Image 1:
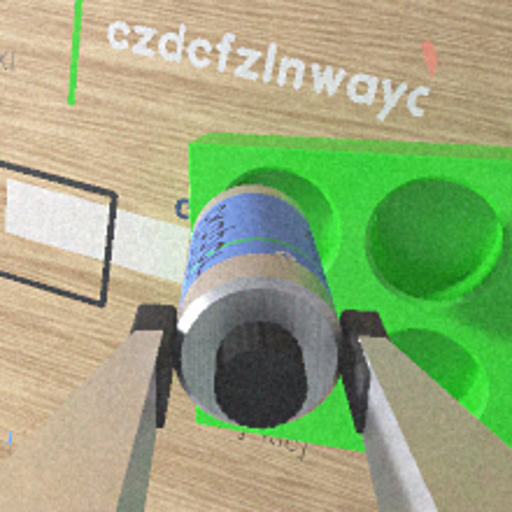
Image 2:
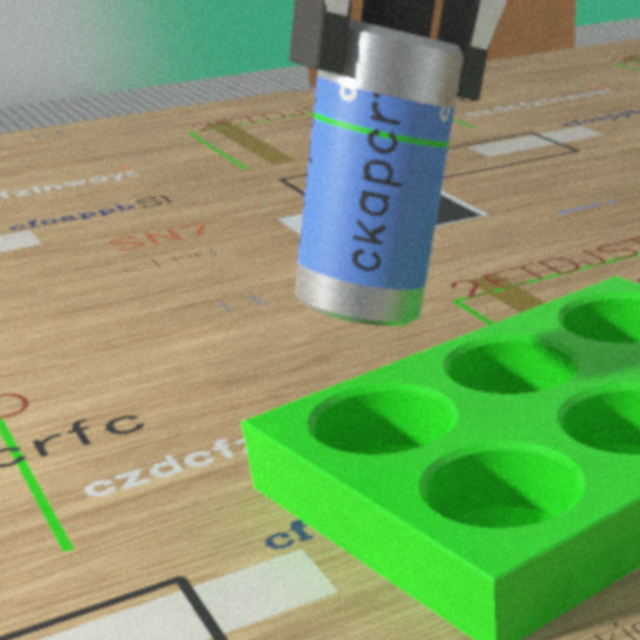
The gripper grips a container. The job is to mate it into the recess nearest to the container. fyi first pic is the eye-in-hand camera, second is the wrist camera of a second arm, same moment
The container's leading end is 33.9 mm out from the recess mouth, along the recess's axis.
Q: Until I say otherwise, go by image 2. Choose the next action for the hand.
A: Swing the container's tail end 14° left and 8° toward the camera, pivoting on its leading end. Move the container 4 mm right and 6 mm toward the camera. Then slide it straight in.
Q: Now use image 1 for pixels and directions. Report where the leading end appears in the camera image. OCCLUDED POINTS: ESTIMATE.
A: (251, 240)
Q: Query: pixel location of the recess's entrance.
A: (275, 230)
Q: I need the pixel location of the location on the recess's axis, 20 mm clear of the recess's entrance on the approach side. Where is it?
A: (262, 247)
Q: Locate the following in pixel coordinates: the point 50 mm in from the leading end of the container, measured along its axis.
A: (255, 308)
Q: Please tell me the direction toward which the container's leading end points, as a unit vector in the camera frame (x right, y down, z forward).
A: [0.00, -0.37, 0.93]
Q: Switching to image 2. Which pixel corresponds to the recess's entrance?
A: (382, 416)
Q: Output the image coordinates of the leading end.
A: (357, 309)
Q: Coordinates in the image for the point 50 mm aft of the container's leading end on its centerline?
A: (381, 133)
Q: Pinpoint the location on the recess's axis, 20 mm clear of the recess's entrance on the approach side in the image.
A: (376, 358)
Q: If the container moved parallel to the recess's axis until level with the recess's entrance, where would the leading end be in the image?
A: (369, 409)
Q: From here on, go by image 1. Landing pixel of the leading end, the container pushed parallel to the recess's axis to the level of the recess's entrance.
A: (276, 211)
